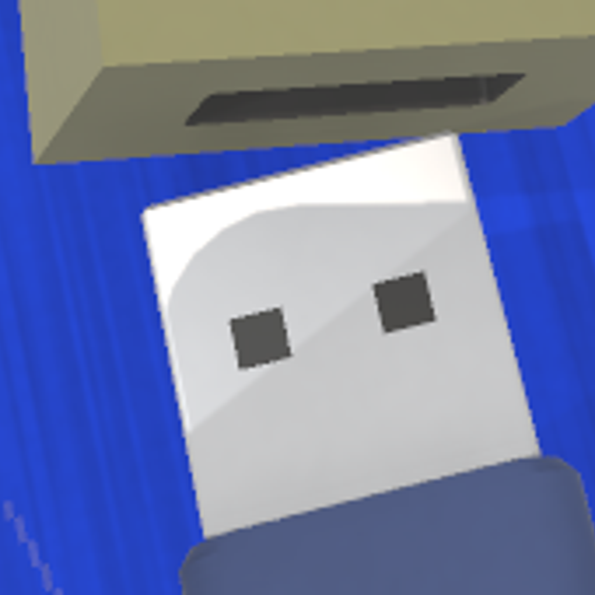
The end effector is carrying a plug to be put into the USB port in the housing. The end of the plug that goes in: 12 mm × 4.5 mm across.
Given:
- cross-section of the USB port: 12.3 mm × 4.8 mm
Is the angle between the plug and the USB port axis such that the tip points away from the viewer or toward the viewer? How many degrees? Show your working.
If it were straight, the plug would be seen about 79° from end-on
It's seen about 74° from end-on
Its tail end leans 79 - 74 = 5° toward the viewer, so its tip points away from the viewer
Answer: Away, 5°

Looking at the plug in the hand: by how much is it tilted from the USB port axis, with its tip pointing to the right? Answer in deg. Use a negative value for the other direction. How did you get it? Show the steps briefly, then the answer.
Tip at (303, 182)
10 mm back along its center line: (365, 453)
If it were straight, that would be at (340, 462)
The difference has a component of 26.2 px to the right
At about 28.0 px/mm, that's 26.2 / 28.0 = 0.9 mm
Its tail end leans asin(0.9 / 10) = 5° that way, so its tip points to the left
Answer: -5

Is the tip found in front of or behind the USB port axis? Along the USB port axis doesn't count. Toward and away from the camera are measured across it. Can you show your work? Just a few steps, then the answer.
Tip at (303, 182), USB port at (354, 99)
Gap along the axis ≈ 2.4 mm
Pushed straight in, it lands at (295, 120)
Its miss has a component of 12.7 px away from the viewer
Scale that way ≈ 5.93 px/mm
Offset = 12.7 / 5.93 = 2.1 mm
Answer: Behind

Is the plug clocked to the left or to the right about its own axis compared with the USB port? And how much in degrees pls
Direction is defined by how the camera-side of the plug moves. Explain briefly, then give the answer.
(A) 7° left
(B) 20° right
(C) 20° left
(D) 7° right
Across its tip, its midline runs from (148, 221) to (458, 143)
Matched to the USB port, that would run from (149, 205) to (452, 160)
So it's rolled about 20° to the left
Answer: C
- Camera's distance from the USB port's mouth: 9.8 cm
